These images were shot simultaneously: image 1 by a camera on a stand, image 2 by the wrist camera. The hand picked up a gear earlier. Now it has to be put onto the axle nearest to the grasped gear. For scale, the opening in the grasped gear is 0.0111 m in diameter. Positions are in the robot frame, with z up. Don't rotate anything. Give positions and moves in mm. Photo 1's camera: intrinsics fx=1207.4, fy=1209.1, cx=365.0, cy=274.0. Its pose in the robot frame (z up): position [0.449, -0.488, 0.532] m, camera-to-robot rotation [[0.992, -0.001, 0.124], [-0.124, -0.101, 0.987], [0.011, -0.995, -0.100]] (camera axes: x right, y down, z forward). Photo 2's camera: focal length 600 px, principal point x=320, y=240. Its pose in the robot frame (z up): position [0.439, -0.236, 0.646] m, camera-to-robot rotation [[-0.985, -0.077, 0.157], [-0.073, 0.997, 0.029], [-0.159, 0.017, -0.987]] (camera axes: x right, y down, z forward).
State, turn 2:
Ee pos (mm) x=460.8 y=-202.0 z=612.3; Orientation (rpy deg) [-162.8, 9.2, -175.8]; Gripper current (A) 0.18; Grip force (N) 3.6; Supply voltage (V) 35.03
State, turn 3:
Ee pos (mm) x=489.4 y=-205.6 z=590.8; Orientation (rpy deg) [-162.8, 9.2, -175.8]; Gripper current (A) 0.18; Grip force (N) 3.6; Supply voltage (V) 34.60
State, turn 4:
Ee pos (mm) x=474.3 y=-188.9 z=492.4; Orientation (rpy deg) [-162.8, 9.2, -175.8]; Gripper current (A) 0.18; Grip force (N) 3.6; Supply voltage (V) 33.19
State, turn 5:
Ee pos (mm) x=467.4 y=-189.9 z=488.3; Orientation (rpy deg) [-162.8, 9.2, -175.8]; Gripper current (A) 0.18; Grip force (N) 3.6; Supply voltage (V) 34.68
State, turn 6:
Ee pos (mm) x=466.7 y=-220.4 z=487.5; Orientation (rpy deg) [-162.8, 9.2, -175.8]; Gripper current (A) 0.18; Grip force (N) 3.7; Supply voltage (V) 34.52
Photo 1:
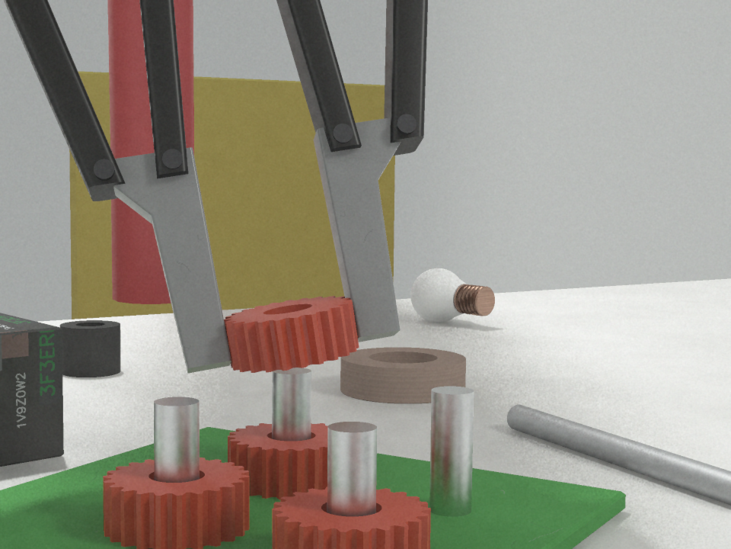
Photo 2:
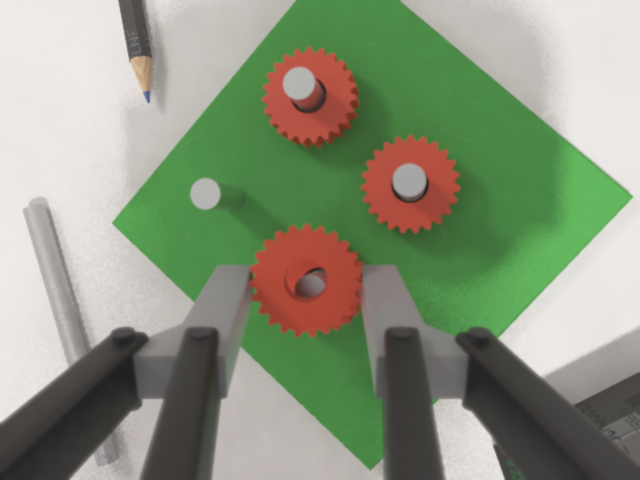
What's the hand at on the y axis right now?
-220.4

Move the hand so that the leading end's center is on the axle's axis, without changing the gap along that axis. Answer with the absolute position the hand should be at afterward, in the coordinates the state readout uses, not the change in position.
x=466.2 y=-216.4 z=487.5

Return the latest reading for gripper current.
0.18 A

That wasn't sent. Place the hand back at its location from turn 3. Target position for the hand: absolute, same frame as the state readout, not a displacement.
x=489.4 y=-205.6 z=590.8
